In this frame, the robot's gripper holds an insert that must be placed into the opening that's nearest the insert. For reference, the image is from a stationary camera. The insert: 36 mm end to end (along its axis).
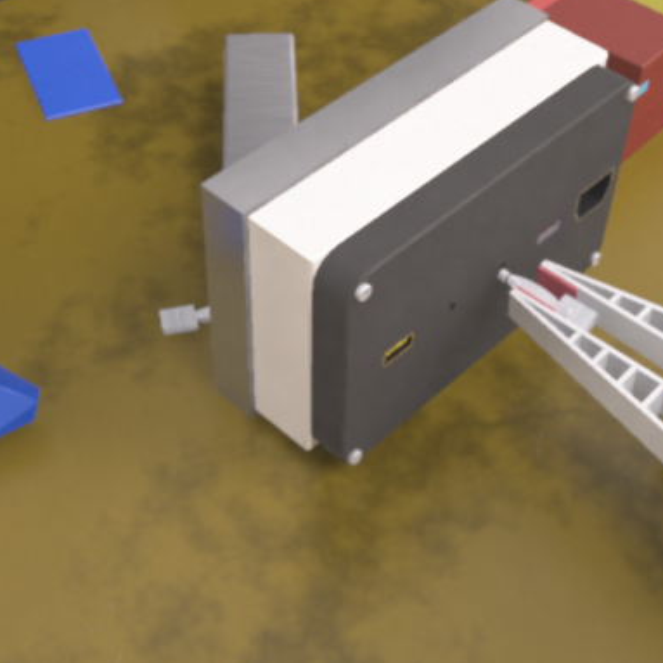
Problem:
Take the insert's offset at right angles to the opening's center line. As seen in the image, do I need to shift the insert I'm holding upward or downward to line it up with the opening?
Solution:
upward

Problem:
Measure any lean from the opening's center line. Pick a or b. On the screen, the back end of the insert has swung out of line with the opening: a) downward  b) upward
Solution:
b

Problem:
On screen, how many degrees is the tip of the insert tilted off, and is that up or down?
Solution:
2°, down
